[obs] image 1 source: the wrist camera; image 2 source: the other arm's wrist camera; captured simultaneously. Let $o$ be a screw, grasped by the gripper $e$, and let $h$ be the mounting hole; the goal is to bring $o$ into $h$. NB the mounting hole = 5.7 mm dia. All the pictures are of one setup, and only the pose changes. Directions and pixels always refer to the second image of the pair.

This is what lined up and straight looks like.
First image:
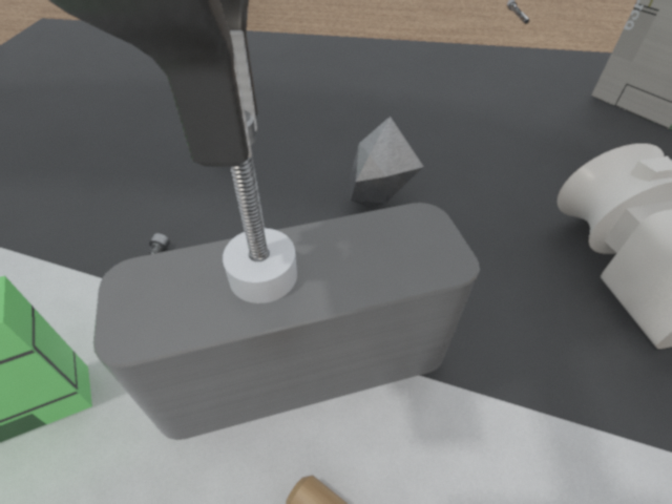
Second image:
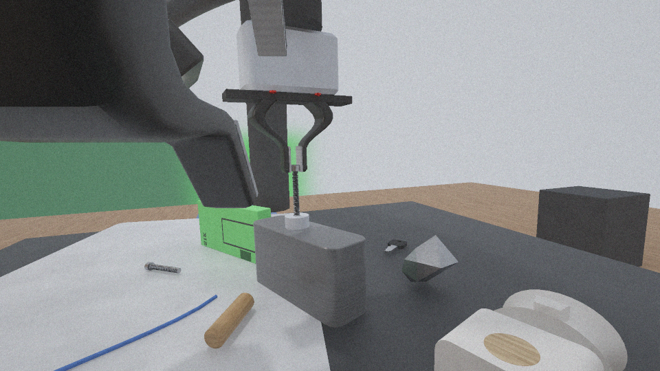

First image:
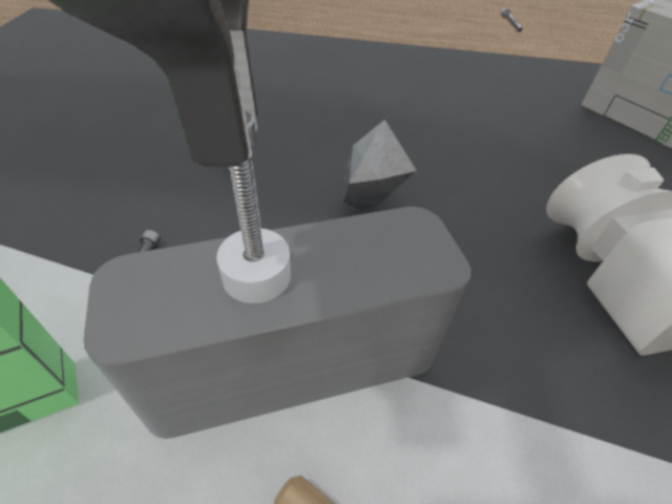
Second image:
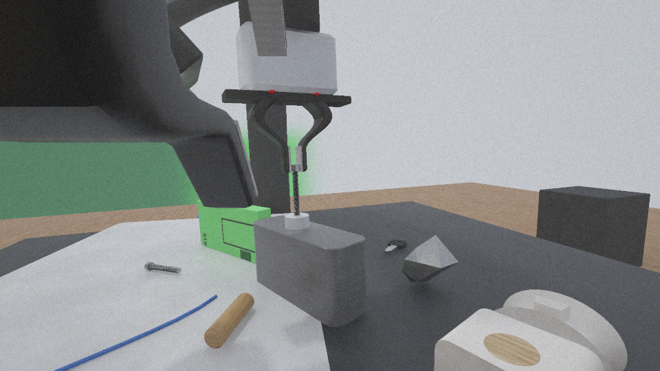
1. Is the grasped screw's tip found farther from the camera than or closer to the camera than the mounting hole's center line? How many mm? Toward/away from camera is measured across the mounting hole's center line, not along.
0.3 mm closer
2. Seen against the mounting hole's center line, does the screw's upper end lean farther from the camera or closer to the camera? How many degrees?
0 degrees
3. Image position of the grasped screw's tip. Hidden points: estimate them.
x=296, y=215
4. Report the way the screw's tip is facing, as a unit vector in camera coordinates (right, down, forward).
[0.03, 0.99, 0.13]

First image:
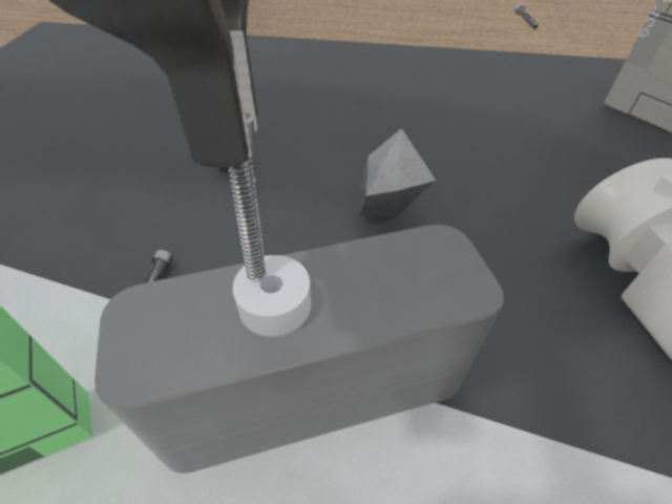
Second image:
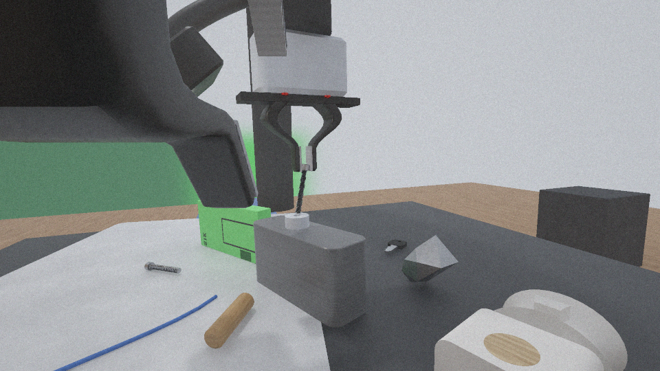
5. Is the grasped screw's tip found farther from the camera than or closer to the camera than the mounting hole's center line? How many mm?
4.4 mm farther
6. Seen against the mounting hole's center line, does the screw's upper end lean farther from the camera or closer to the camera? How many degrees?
5 degrees farther
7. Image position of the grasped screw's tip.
x=297, y=213
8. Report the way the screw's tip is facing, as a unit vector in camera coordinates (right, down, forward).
[-0.15, 0.99, 0.03]

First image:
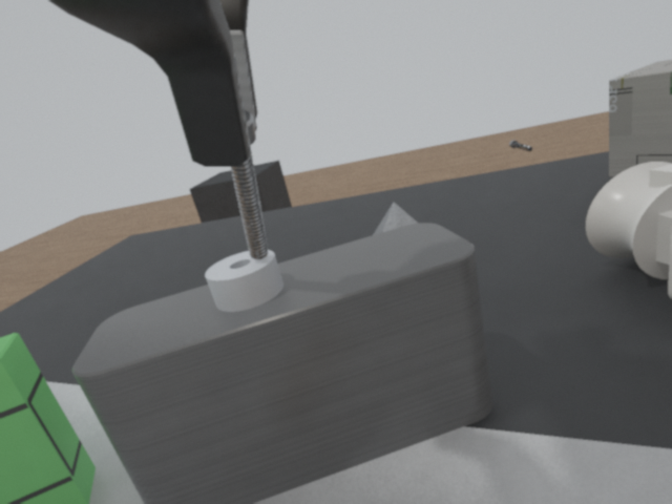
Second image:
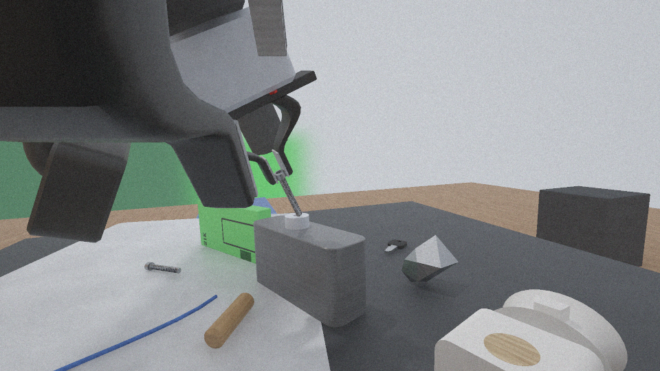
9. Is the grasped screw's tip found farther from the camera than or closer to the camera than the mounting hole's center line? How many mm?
5.4 mm closer
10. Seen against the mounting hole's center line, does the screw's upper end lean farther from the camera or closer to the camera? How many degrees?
23 degrees closer
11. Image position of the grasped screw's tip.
x=299, y=214
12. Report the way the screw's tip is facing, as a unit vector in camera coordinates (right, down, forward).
[0.32, 0.80, 0.51]

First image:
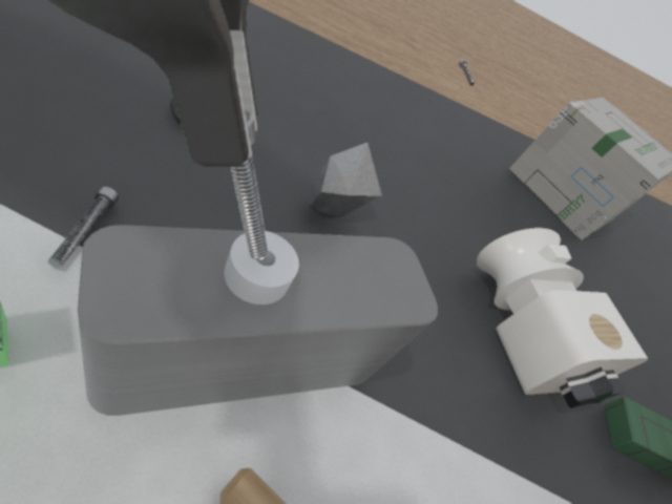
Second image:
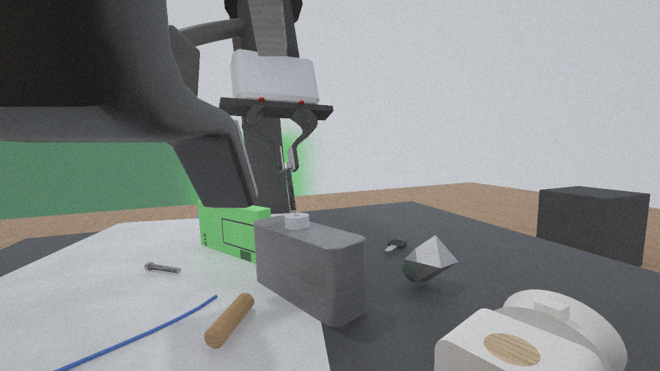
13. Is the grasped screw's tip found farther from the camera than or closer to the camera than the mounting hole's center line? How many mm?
1.7 mm farther
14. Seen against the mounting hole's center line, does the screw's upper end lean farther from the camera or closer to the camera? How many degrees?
21 degrees farther
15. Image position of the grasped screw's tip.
x=293, y=211
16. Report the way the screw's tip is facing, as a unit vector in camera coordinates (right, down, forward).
[0.16, 0.96, -0.22]

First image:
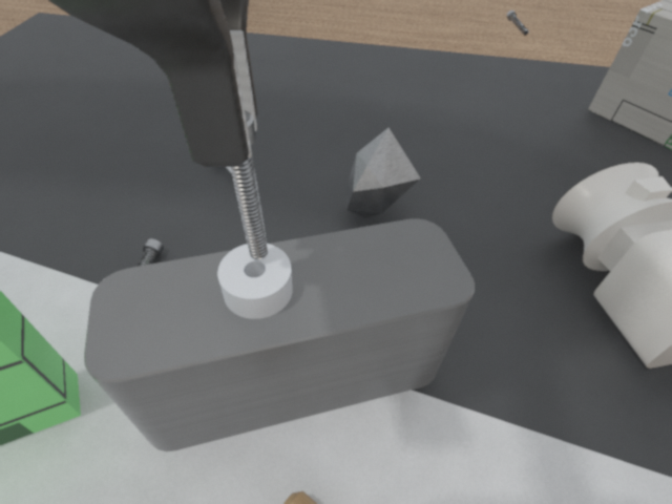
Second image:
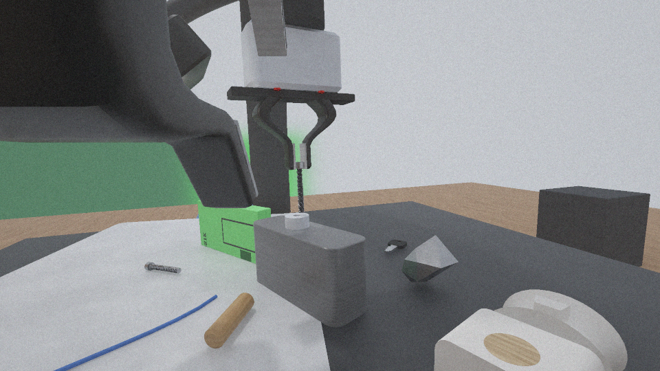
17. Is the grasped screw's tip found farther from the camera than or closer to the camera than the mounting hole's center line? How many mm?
0.4 mm farther
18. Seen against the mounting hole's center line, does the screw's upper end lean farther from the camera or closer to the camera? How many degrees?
2 degrees farther
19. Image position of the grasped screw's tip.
x=301, y=212
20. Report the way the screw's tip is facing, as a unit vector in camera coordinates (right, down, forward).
[0.04, 0.99, 0.11]
